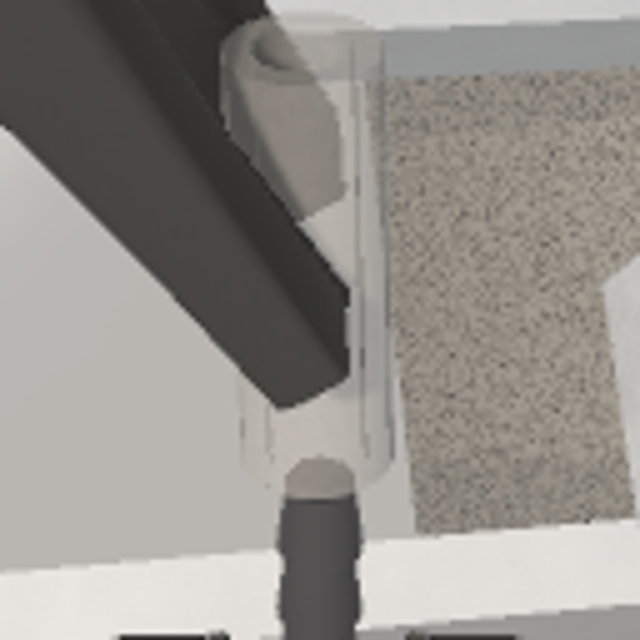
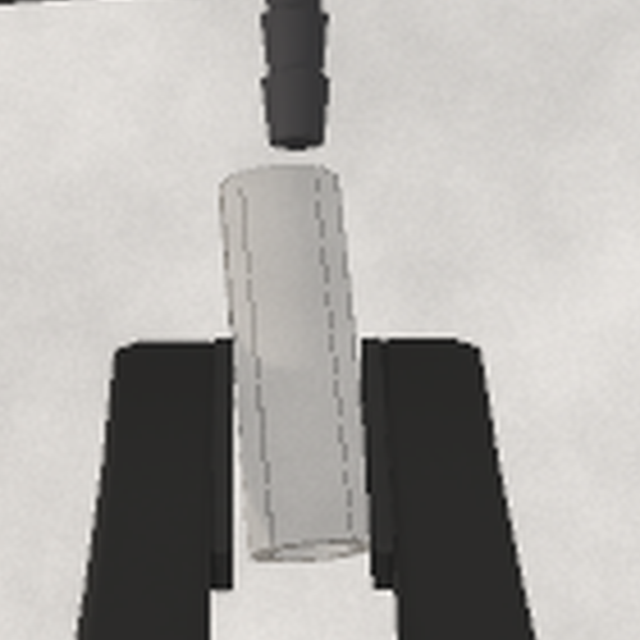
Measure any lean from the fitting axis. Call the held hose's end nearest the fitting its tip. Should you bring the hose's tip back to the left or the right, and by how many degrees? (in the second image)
The right, 5°

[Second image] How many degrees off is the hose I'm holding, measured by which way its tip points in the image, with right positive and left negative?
-5°

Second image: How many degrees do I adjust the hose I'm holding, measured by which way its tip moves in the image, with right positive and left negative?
5°

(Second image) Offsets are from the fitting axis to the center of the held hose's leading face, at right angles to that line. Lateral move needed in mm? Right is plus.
1 mm

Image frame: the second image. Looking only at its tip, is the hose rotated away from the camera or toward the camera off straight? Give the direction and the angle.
Away from the camera, 2°

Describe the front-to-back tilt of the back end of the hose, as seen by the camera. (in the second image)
Leaning toward the camera

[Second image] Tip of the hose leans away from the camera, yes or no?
Yes
